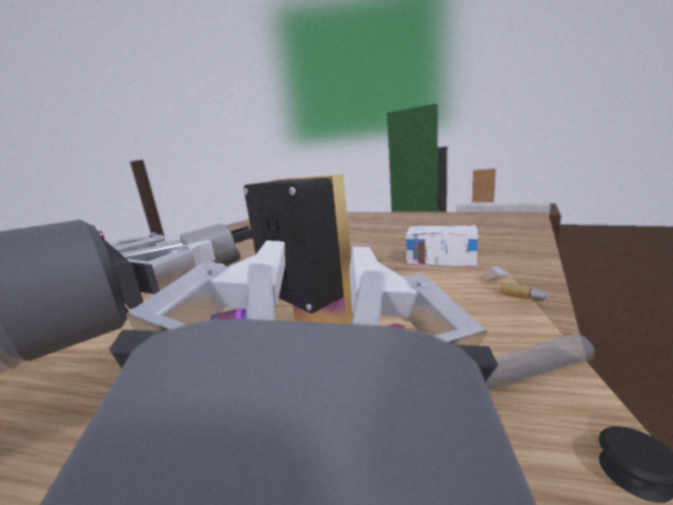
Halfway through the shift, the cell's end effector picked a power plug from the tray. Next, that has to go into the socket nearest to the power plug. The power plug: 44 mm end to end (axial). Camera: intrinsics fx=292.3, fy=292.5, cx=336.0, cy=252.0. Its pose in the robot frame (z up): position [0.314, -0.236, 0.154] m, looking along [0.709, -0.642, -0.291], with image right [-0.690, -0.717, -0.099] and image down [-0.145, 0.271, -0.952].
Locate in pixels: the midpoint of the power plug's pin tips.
[253, 230]
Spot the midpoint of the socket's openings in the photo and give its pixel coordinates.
[272, 225]
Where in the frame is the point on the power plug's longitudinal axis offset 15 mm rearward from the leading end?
[232, 237]
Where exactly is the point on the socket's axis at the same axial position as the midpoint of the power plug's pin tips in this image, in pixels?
[252, 230]
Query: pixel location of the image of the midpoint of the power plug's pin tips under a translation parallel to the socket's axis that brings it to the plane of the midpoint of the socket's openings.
[273, 225]
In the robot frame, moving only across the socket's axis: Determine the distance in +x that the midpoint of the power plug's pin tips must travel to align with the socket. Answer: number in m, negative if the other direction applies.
0.001
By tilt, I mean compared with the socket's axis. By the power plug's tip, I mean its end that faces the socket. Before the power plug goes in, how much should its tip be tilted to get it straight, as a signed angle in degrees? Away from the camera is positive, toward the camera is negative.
+6°
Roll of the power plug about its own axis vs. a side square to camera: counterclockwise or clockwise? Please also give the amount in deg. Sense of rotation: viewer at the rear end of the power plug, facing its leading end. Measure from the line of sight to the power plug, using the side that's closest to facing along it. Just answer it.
Clockwise, 13°
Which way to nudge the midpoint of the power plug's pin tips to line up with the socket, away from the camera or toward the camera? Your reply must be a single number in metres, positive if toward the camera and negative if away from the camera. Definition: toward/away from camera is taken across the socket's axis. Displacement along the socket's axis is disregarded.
-0.001
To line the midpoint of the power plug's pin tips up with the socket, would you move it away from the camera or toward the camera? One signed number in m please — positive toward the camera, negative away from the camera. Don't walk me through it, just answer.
-0.001
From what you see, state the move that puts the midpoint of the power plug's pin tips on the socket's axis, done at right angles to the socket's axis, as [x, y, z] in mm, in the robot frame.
[1.0, 0.0, 0.5]
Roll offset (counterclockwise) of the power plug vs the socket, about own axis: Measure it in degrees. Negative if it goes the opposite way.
0
